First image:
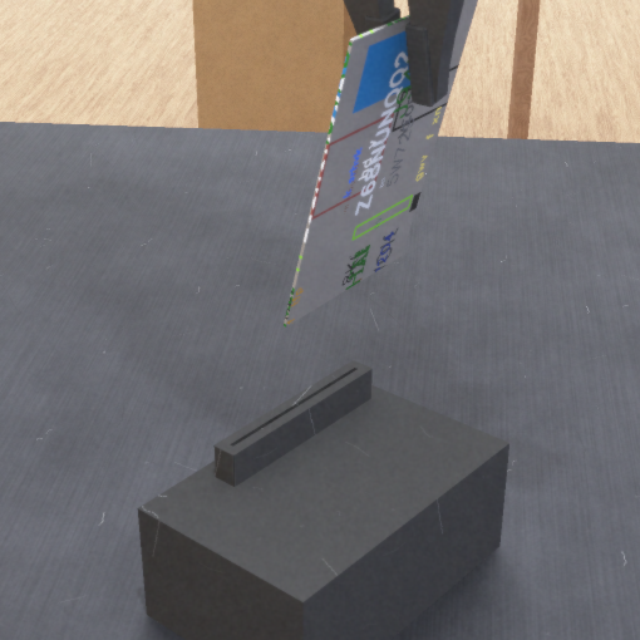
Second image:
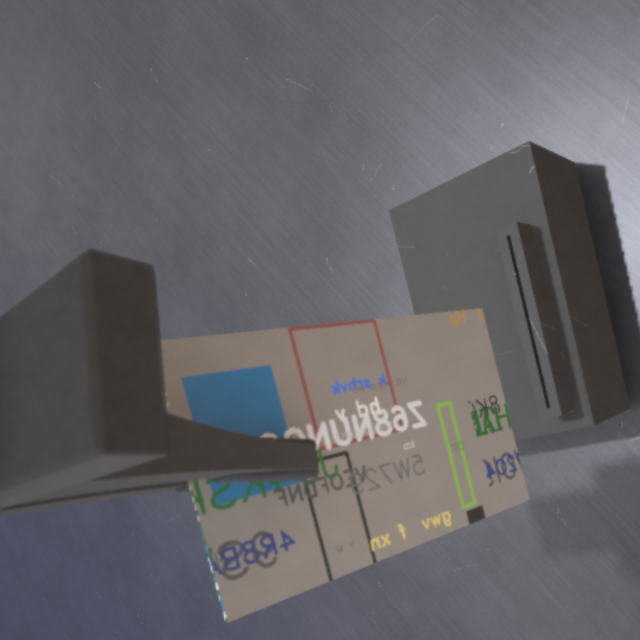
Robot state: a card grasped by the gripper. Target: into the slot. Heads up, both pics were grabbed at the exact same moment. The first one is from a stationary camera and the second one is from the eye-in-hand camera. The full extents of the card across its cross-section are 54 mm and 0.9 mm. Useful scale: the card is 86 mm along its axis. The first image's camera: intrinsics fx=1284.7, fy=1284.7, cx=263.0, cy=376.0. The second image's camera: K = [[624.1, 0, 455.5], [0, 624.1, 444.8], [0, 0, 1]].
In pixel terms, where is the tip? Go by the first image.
(345, 289)
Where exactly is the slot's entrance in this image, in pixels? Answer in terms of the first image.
(296, 405)
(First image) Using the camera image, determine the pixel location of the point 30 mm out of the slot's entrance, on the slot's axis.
(296, 311)
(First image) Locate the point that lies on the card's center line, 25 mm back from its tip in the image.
(364, 217)
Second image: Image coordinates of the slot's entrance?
(528, 322)
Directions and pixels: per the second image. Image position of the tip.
(505, 404)
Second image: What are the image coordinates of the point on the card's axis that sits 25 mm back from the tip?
(436, 421)
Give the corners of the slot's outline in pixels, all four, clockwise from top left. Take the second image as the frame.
(507, 239), (510, 238), (549, 404), (546, 405)
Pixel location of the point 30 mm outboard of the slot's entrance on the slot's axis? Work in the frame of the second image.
(479, 326)
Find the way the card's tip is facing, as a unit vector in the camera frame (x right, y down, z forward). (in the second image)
[0.74, -0.21, 0.64]
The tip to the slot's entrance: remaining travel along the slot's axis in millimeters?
27.8 mm
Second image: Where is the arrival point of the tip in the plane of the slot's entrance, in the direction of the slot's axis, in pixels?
(547, 392)
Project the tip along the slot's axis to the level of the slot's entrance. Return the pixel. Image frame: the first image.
(343, 373)
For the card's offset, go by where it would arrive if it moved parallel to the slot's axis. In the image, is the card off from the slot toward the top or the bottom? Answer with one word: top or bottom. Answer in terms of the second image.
bottom
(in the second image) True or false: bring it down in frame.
False
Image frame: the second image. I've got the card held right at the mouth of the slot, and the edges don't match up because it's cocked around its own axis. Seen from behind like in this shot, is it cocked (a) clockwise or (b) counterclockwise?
b
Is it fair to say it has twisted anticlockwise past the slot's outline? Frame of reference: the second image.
Yes
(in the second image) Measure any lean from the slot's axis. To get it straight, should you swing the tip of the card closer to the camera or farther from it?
farther
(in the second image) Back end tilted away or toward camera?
away
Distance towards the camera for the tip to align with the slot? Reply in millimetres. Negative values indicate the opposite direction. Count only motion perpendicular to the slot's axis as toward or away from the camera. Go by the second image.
-2.6
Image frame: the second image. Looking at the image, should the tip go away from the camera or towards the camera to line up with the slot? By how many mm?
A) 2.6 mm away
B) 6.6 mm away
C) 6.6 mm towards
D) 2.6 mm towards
A
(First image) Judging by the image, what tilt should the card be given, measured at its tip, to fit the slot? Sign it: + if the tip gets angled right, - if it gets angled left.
11.1°
